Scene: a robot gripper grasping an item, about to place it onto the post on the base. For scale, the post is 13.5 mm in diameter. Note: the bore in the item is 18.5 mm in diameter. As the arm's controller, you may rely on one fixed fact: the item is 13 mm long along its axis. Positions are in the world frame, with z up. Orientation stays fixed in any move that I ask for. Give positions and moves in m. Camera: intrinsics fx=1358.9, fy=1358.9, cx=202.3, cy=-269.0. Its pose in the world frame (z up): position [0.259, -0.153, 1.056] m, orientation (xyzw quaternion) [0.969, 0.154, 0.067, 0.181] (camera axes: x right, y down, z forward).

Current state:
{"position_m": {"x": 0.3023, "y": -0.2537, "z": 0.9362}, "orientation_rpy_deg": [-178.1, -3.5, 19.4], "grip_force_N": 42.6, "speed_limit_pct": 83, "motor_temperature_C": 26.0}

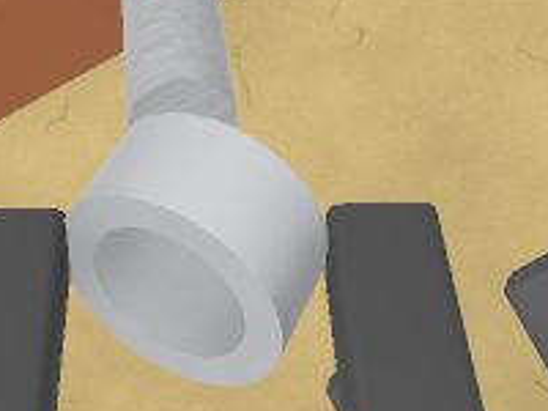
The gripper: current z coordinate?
0.9362 m

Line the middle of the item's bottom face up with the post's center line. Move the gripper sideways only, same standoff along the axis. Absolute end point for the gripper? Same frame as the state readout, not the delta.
{"x": 0.2978, "y": -0.2523, "z": 0.9362}
